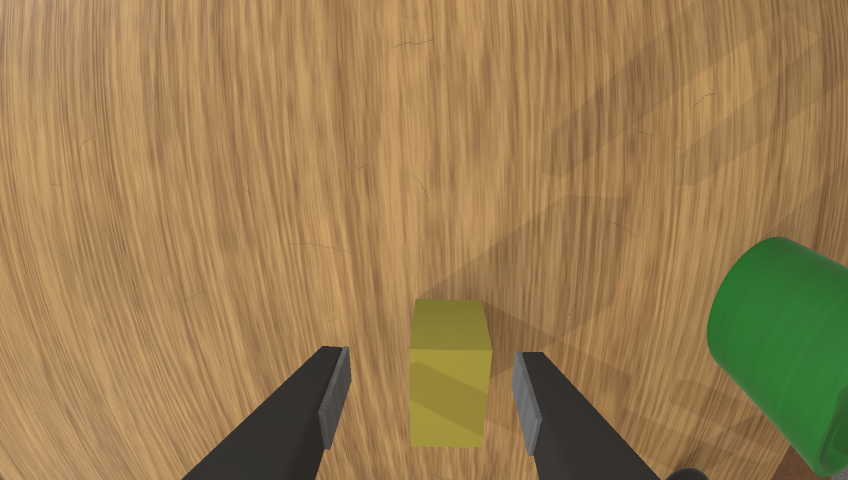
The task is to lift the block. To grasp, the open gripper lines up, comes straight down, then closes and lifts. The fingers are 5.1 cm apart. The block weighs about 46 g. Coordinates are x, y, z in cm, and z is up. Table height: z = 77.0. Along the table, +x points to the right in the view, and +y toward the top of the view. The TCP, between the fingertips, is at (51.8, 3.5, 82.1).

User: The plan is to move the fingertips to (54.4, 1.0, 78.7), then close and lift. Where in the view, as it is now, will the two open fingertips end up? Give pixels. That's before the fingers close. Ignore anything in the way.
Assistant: (433, 370) and (554, 370)

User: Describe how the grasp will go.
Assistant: A finger hits the block on the way in.

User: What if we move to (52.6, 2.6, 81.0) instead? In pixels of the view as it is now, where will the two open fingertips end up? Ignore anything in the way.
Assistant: (381, 369) and (528, 371)

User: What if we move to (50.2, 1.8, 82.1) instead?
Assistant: (311, 401) and (462, 410)

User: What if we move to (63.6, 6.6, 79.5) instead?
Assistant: (678, 249) and (767, 251)

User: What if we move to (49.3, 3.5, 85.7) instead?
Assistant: (234, 430) and (433, 451)
